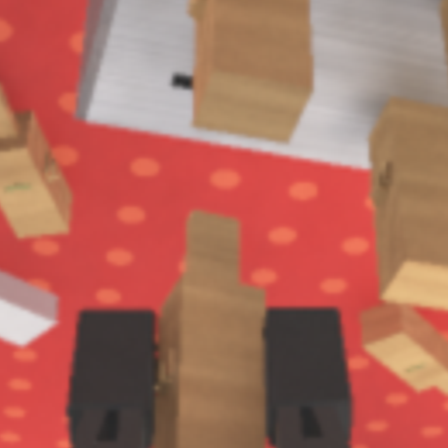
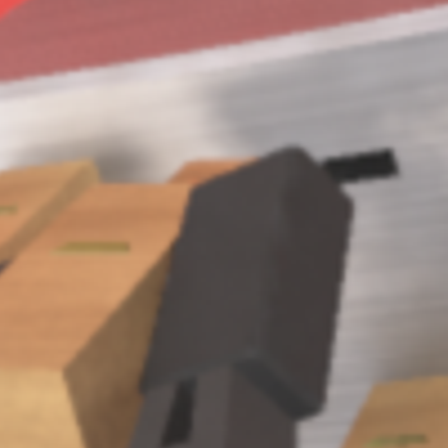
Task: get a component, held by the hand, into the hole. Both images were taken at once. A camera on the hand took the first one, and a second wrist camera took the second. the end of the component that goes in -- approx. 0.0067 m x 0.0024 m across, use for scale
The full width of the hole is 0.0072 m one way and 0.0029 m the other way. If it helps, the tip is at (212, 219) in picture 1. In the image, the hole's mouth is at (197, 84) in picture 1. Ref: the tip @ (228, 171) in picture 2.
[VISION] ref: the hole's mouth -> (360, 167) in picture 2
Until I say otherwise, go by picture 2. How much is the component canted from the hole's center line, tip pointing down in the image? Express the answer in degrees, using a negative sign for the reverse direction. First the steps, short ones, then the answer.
Tip at (228, 171)
30 mm back along its center line: (72, 352)
If it were straight, that would be at (72, 352)
The difference has a component of 0.0 px down in the image
At about 12.6 px/mm, that's 0.0 / 12.6 = 0.0 mm
Its tail end leans asin(0.0 / 30) = 0° that way
Final answer: 0

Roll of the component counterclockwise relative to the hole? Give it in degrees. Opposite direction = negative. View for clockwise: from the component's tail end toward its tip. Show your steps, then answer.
Across its tip, its midline runs from (225, 158) to (231, 185)
Matched to the hole, that would run from (223, 158) to (232, 184)
So it's rolled about 6° clockwise
Final answer: -6

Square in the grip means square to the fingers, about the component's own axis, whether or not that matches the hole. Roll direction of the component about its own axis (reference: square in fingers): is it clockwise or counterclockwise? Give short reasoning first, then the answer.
Across its tip, its midline runs from (225, 158) to (231, 185)
Square in the fingers, that would run from (220, 159) to (235, 184)
So it's rolled about 20° clockwise
Final answer: Clockwise

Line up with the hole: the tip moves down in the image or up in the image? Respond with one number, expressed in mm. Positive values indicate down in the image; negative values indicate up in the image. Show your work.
Tip at (228, 171), hole at (360, 167)
Gap along the axis ≈ 16.5 mm
Pushed straight in, it lands at (291, 97)
Its miss has a component of 62.7 px up in the image
Scale that way ≈ 9.93 px/mm
Offset = 62.7 / 9.93 = 6.3 mm
Final answer: 6.3
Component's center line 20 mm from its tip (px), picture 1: (210, 348)
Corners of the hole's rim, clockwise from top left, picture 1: (174, 72), (225, 81), (219, 95), (169, 86)
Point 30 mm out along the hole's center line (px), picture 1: (191, 266)
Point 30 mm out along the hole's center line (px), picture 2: (250, 329)
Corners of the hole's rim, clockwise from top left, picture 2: (319, 159), (392, 147), (401, 176), (328, 187)
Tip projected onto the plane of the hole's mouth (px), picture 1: (214, 125)

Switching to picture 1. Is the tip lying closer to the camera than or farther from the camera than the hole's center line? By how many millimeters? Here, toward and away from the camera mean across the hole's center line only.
8.6 mm farther

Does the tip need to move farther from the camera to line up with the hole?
No
